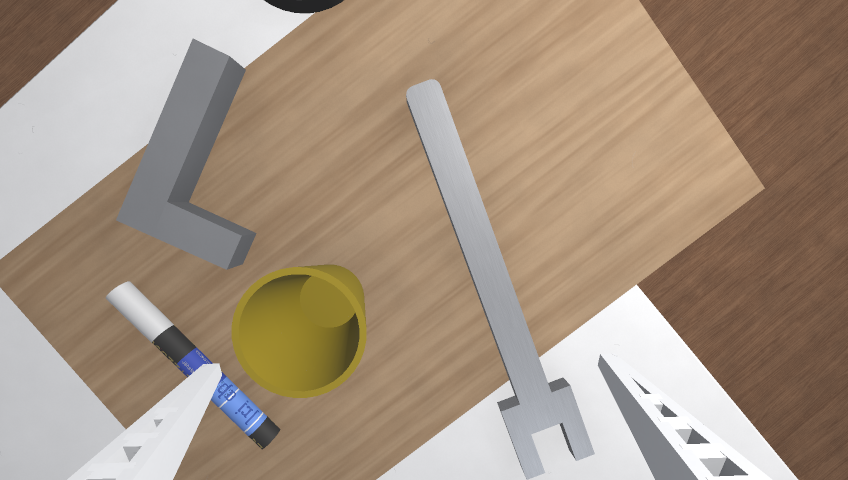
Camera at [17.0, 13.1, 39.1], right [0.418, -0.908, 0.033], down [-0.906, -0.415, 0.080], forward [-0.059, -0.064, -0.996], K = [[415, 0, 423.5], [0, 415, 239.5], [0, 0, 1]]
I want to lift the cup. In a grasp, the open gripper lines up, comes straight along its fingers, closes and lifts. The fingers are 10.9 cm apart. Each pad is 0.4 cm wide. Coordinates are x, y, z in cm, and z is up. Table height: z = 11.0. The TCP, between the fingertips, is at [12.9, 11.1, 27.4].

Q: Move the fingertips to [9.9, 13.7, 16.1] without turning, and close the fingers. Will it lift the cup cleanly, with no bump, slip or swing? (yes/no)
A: yes
